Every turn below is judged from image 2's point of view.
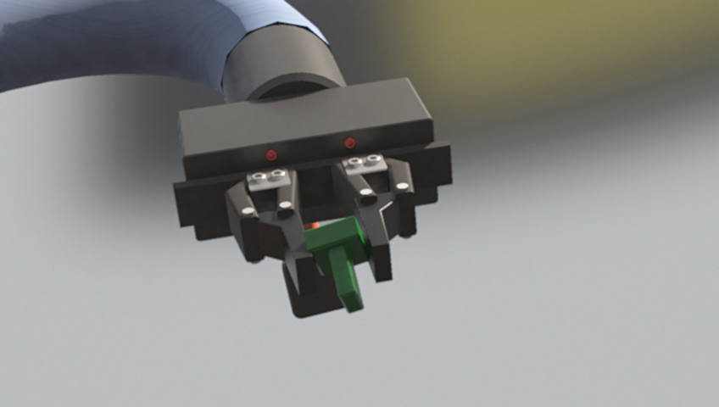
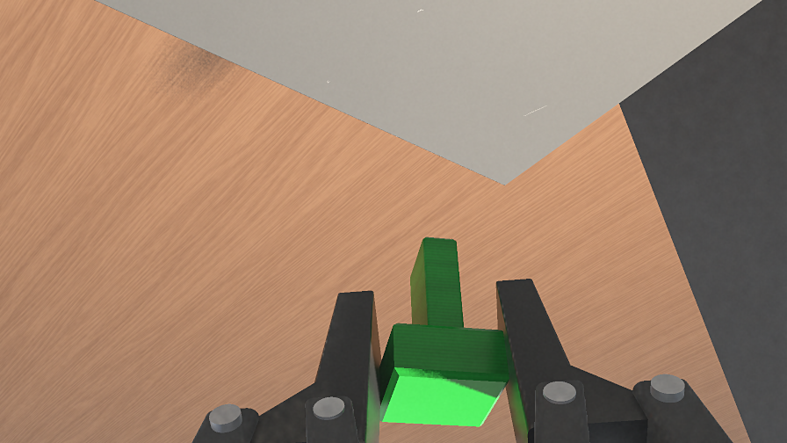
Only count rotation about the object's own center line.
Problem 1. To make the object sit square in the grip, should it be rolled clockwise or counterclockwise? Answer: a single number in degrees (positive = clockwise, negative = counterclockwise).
-14
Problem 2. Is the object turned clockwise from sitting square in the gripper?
yes
